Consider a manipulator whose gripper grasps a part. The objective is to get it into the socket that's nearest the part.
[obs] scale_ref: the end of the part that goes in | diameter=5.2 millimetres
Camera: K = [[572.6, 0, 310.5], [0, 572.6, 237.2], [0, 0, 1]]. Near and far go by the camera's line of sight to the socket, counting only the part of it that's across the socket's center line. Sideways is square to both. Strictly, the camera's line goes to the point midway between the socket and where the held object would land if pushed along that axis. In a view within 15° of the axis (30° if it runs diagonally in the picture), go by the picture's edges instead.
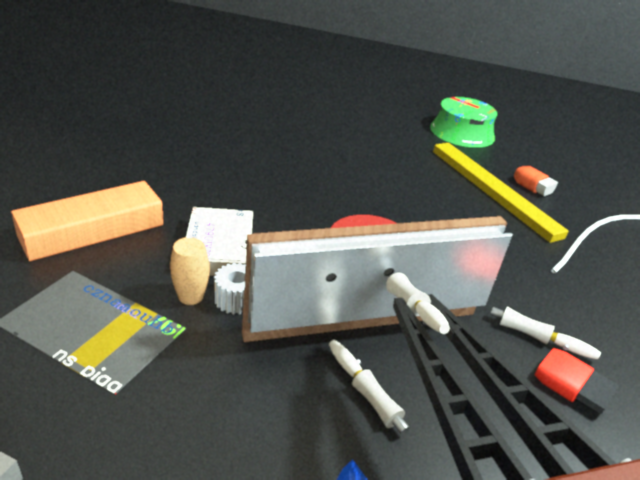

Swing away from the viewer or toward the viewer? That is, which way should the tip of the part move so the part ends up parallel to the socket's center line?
toward

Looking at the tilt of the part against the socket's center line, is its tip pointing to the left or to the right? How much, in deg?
8° left

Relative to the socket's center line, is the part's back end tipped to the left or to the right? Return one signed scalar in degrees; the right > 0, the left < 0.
8

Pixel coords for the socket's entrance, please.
(389, 272)

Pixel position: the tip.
(392, 279)

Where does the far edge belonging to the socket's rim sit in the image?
(390, 275)

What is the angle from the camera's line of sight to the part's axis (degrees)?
28

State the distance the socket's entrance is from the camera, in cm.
30.5 cm

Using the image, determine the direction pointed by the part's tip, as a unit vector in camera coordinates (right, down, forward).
[-0.21, -0.26, 0.94]

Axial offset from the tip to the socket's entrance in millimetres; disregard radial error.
4 mm

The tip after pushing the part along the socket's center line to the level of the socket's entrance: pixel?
(389, 274)
